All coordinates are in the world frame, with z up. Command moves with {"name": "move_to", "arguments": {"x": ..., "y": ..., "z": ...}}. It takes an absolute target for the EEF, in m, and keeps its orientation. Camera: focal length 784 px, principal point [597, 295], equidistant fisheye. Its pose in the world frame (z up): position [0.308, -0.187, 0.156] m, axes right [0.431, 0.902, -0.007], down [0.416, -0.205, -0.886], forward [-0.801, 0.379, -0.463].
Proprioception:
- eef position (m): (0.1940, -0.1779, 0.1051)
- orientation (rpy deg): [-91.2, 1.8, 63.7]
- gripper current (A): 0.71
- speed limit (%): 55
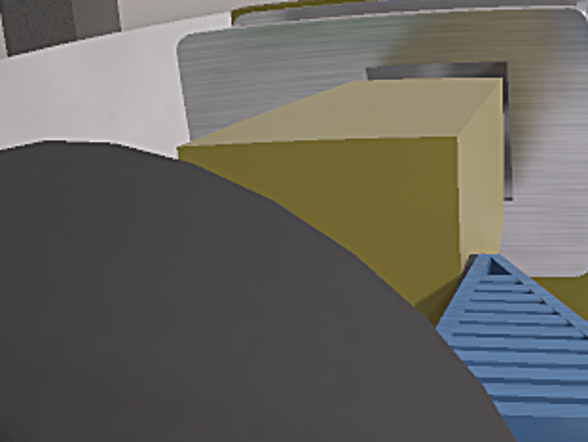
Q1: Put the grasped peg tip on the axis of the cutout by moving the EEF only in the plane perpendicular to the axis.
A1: {"name": "move_to", "arguments": {"x": 0.1940, "y": -0.1779, "z": 0.1064}}
